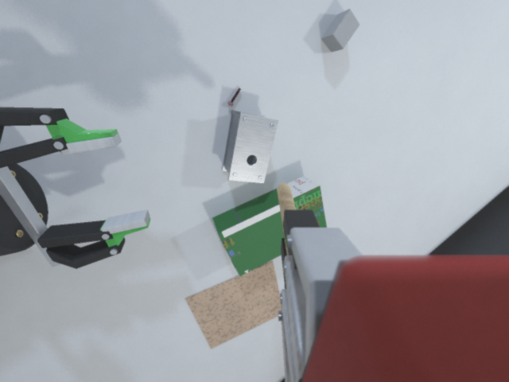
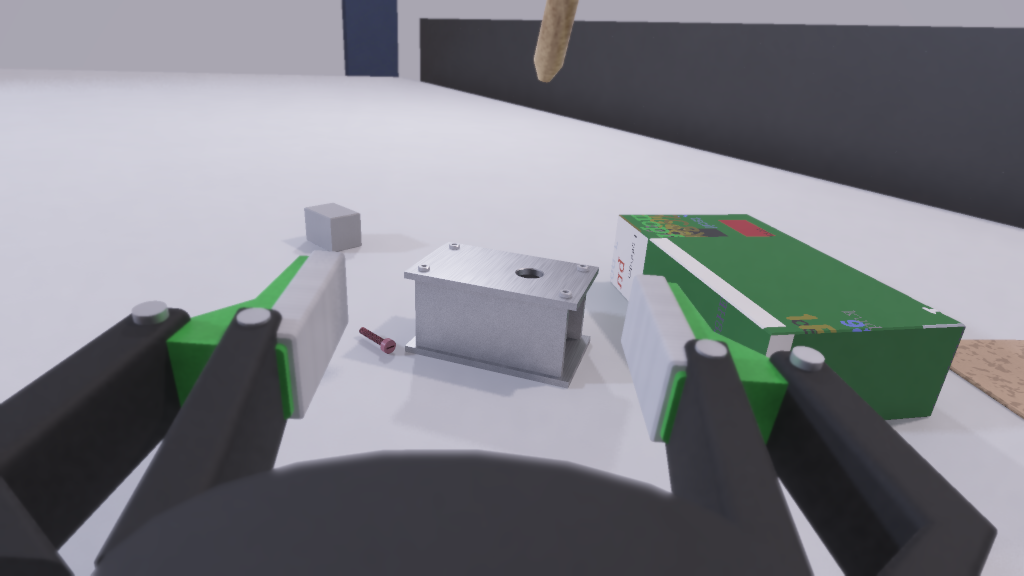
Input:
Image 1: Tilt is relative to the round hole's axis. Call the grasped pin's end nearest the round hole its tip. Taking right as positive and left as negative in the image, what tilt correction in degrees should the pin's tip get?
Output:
-19°
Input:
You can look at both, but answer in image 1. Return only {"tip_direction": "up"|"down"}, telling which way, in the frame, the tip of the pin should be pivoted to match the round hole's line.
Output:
{"tip_direction": "down"}
